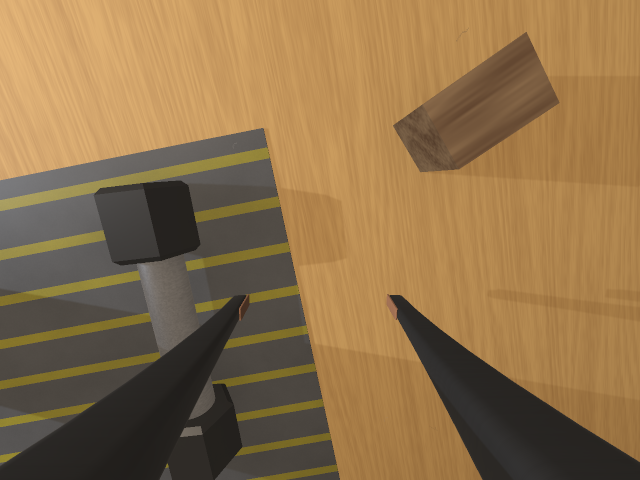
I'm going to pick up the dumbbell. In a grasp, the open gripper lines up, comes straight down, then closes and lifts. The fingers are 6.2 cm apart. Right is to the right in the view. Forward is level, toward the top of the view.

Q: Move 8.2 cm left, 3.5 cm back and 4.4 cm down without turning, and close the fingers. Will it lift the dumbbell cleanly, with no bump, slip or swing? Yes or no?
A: Yes

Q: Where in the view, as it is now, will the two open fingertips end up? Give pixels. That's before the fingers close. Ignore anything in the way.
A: (137, 323) and (236, 322)

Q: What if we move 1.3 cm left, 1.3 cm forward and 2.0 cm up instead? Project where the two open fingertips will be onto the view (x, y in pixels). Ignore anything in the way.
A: (200, 288) and (366, 287)

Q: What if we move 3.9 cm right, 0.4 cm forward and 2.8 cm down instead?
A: (333, 271) and (445, 271)

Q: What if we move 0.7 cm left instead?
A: (234, 299) and (372, 299)

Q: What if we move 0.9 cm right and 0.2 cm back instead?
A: (269, 303) and (405, 303)

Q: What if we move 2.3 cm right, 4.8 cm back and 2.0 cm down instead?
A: (303, 365) and (414, 364)

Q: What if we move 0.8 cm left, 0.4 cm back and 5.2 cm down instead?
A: (256, 271) and (354, 271)

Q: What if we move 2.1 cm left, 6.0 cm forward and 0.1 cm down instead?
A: (192, 163) and (342, 163)
